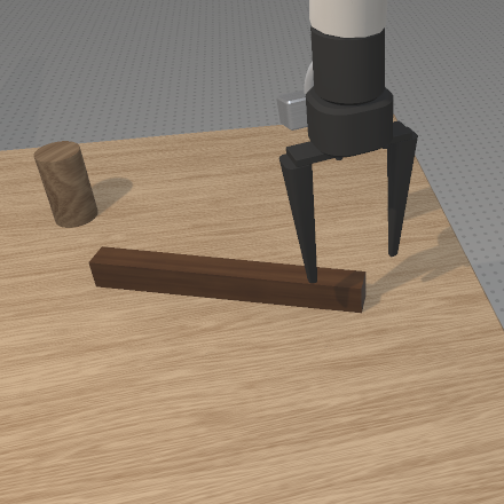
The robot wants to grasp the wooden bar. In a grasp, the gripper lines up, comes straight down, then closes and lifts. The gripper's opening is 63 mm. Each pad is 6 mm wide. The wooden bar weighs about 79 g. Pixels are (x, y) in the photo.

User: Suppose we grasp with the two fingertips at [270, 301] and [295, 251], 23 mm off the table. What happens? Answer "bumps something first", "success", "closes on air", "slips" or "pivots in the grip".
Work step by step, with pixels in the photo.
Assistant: Way in: clear.
The fingers overlap it by 4 mm from their tips.
Width at the pads: 20 mm
Once gripped, the pads press on it head-on.
Weight: about 79 g
Center of mass: [229, 279], 47 mm horizontally from the middle of where it's gripped
The pads can hold that.
Answer: success
